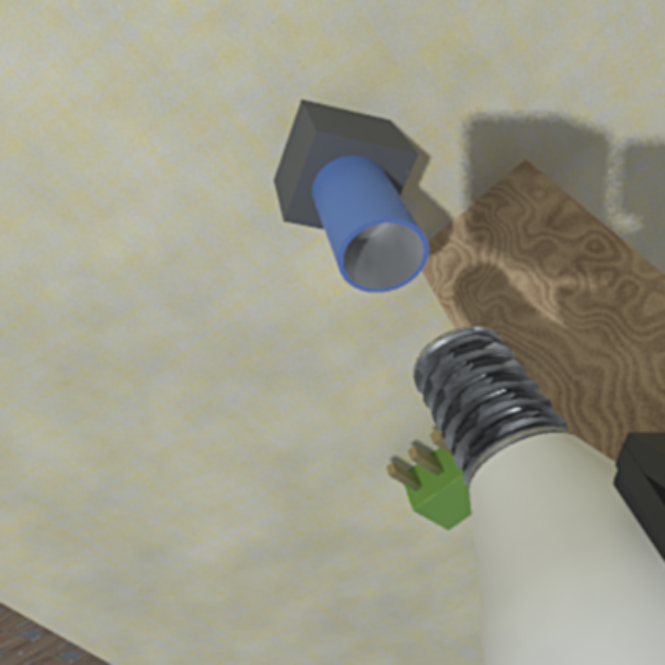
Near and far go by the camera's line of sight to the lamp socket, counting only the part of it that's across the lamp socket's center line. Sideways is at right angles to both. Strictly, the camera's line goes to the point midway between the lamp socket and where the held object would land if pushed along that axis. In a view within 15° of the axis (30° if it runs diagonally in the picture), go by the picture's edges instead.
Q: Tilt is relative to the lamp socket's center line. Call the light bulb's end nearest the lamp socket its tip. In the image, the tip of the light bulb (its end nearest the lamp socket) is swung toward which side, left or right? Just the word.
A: left

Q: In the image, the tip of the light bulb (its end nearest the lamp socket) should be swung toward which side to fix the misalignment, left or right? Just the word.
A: right

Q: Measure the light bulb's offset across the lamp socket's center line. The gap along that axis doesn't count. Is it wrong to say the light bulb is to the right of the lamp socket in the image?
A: No

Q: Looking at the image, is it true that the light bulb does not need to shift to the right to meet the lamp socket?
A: Yes

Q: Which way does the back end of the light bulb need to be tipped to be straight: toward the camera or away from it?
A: The back end needs to be tipped toward the camera.

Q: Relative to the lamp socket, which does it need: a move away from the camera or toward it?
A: away

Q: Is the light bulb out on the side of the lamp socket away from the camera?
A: No
